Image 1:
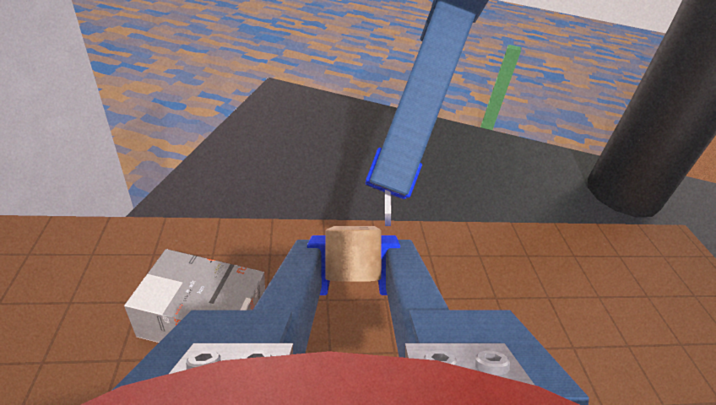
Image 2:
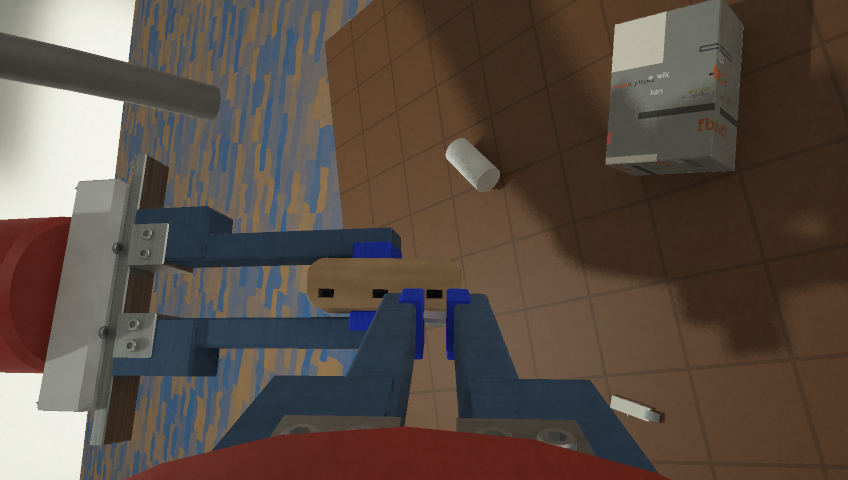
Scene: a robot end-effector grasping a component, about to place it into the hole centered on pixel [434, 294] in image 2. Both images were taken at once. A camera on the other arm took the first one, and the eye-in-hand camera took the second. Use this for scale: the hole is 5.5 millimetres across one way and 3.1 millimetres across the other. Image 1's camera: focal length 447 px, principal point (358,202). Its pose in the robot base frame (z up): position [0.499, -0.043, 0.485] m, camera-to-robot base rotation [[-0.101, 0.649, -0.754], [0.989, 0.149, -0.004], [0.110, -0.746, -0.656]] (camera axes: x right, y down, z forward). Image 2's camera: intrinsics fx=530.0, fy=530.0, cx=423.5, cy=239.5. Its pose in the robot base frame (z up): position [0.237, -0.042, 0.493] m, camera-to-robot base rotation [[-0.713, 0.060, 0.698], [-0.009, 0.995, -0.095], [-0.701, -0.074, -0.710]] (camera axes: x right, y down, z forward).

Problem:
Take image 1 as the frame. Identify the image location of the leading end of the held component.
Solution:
(388,226)
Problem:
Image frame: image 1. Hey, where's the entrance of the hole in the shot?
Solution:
(363,226)
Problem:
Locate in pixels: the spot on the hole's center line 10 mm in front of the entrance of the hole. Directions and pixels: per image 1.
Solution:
(363,202)
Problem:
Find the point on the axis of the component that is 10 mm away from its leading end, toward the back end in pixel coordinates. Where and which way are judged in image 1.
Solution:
(387,202)
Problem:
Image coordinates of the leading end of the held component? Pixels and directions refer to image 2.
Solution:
(435,323)
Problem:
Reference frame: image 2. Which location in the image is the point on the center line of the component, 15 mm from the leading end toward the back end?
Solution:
(435,319)
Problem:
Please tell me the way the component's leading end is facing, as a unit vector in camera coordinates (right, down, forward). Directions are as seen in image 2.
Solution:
[0.03, 0.25, 0.97]
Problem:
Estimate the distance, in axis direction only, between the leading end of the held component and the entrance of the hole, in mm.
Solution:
0
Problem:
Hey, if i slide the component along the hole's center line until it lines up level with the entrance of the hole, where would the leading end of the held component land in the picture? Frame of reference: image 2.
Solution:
(435,323)
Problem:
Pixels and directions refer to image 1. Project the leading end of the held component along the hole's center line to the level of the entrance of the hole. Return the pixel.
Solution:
(388,226)
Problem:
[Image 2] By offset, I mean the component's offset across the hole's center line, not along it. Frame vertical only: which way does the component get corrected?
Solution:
Toward the top
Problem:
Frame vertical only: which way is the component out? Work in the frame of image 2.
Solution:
Toward the bottom
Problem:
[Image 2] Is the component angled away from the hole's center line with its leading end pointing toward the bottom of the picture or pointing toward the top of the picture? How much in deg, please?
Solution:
0.4° down
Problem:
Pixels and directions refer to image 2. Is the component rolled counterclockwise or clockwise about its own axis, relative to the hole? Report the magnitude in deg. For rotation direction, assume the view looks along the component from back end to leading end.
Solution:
3.9° clockwise
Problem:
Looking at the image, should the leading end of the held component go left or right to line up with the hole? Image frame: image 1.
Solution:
Left
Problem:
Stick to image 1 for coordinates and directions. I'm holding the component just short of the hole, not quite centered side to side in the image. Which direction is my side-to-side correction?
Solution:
Leftward.
